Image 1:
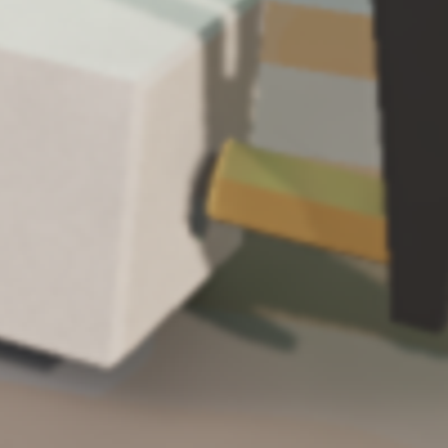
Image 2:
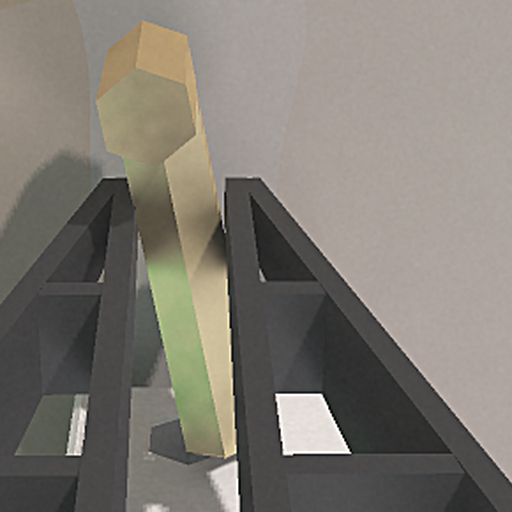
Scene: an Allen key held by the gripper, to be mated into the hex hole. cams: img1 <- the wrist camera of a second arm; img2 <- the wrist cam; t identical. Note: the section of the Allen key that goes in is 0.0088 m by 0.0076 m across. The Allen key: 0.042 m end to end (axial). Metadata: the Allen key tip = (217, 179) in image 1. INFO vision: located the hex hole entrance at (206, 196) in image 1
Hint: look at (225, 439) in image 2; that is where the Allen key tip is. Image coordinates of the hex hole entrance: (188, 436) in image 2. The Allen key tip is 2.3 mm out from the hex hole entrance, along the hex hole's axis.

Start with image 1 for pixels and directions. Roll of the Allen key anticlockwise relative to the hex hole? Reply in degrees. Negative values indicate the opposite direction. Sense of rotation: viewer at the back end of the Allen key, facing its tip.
1
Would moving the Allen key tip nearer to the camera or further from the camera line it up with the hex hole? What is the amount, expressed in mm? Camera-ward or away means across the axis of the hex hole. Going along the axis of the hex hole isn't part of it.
further, 5.0 mm
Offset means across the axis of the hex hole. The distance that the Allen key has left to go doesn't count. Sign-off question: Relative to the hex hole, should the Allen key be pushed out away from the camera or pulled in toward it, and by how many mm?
Out away from the camera, 5.0 mm
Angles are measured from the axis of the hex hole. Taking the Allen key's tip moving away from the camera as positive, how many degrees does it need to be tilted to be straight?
12°
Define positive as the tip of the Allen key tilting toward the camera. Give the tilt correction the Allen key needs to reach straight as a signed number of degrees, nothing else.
-12
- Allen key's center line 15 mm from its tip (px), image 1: (368, 218)
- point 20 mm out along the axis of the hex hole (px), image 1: (398, 246)
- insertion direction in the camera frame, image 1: [-0.91, -0.20, 0.37]
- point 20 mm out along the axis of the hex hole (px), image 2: (188, 263)
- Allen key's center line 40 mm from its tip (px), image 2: (145, 53)
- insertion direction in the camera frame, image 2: [0.00, 0.91, 0.42]
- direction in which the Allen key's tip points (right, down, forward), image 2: [0.19, 0.93, 0.33]
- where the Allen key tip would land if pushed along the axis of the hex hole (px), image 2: (225, 458)
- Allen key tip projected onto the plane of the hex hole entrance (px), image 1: (195, 173)
